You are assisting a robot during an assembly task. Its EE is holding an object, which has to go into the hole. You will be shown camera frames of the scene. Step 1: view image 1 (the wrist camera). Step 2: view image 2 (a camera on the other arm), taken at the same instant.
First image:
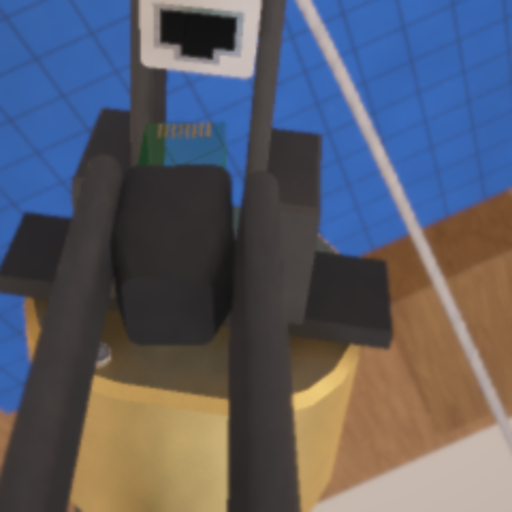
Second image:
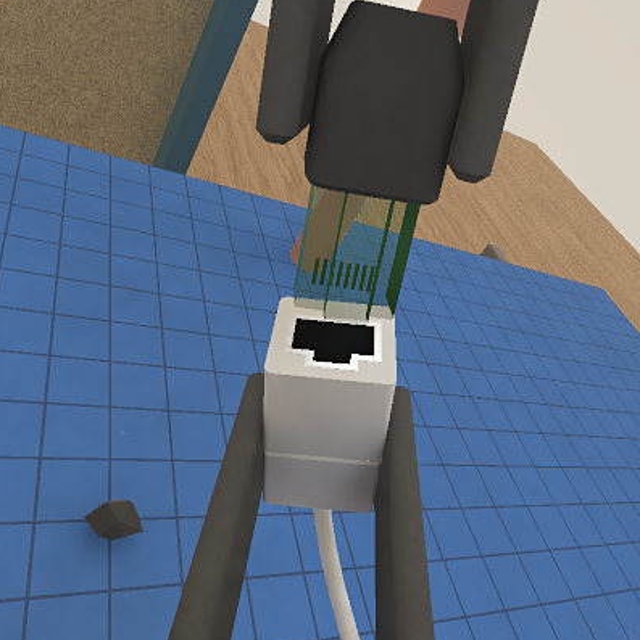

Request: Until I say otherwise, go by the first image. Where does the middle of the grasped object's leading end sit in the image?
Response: [186, 140]

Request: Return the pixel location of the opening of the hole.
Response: [197, 30]

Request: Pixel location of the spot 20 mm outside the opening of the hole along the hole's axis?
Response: [176, 123]

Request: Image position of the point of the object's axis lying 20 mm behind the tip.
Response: [176, 233]

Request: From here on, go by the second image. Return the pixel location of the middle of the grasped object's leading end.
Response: [342, 302]

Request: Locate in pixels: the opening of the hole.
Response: [334, 337]

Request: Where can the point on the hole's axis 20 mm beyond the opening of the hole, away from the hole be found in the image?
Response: [346, 217]

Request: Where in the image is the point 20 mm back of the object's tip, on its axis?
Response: [375, 137]

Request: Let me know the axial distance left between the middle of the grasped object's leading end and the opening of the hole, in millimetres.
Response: 13.8

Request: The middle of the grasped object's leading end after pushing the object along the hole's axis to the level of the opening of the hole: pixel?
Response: [333, 385]

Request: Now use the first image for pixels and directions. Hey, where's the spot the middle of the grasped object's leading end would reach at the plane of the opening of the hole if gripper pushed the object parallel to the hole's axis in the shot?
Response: [199, 77]

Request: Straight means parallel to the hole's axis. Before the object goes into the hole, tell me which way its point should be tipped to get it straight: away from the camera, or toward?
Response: Toward

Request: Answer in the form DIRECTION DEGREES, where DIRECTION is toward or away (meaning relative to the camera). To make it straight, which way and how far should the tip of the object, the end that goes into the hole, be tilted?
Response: toward 13.1

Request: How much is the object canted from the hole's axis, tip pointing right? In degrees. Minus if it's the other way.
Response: -3.4

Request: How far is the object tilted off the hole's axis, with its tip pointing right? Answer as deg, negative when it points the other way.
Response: -3.4

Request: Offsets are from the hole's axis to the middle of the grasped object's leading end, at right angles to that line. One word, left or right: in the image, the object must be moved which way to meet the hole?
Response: left

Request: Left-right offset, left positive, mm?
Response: -1.9 mm

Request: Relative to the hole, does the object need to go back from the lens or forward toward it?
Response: Forward toward the lens, 9.7 mm.

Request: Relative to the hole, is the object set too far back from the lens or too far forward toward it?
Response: Too far back from the lens, 9.7 mm.

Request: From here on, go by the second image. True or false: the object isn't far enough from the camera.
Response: True
